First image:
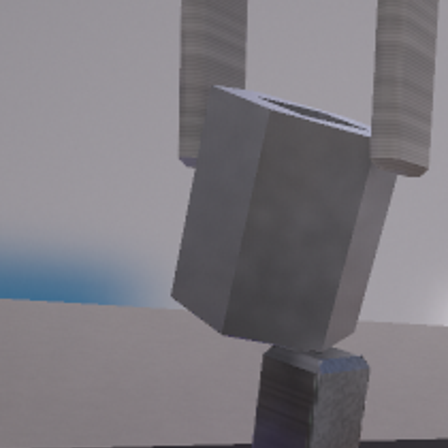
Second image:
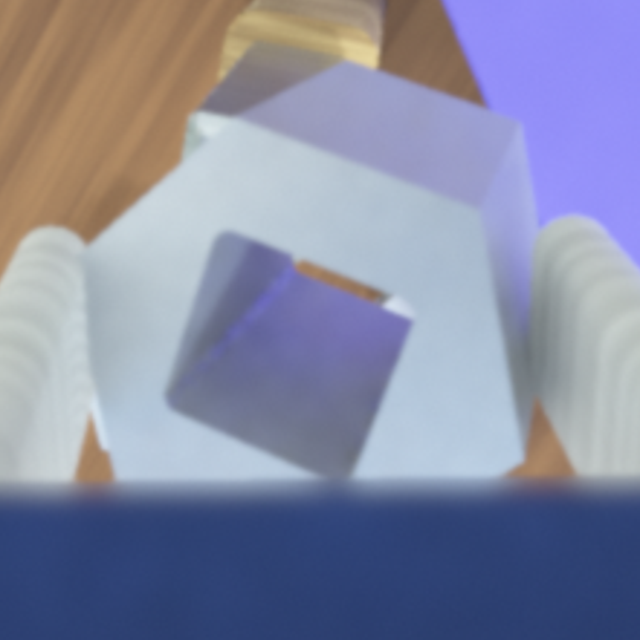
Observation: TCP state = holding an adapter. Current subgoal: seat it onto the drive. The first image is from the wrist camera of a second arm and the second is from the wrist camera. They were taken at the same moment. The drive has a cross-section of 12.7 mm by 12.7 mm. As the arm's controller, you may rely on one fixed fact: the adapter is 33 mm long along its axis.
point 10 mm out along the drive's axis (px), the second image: (228, 225)
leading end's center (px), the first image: (265, 316)
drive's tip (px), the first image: (318, 350)
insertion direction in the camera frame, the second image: [0.18, -0.26, 0.95]
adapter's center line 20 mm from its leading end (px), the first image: (293, 199)
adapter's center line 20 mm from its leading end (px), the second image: (330, 296)
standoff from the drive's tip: 3 mm
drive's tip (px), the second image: (243, 193)
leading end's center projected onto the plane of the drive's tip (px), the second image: (381, 222)
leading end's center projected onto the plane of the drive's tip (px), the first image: (263, 332)

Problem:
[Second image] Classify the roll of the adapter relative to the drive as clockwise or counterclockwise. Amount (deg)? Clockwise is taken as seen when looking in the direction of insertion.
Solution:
7° clockwise

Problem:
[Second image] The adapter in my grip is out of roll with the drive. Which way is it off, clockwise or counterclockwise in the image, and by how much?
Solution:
Clockwise, by 7°.
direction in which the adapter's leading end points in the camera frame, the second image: [0.33, -0.21, 0.92]
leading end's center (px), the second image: (380, 230)
